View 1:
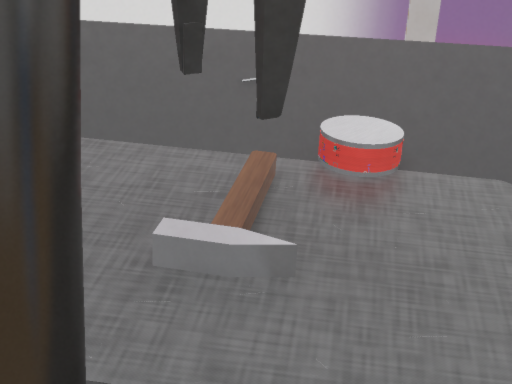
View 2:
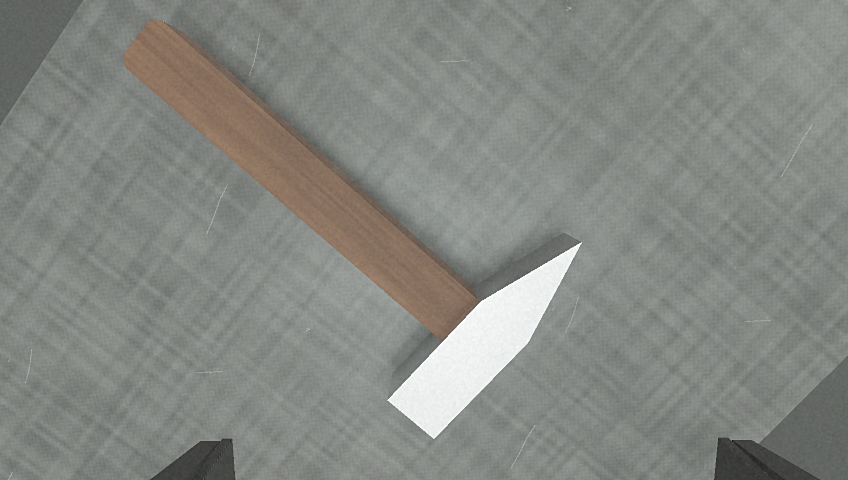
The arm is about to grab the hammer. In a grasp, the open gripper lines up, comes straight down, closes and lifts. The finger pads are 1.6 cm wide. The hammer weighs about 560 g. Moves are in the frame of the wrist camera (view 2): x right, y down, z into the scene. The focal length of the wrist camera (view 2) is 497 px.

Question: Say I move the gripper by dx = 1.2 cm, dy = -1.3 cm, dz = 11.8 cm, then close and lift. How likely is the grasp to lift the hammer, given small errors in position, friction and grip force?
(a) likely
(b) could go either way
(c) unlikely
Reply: b

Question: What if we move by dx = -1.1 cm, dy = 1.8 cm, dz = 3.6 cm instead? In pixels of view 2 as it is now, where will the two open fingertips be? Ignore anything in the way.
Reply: (243, 473) and (605, 473)

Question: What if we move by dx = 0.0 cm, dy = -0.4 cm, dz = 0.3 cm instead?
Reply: (239, 445) and (707, 444)

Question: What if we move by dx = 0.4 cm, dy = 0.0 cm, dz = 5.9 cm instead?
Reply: (312, 390) and (625, 389)

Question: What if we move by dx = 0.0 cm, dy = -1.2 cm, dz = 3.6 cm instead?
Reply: (281, 372) and (642, 371)
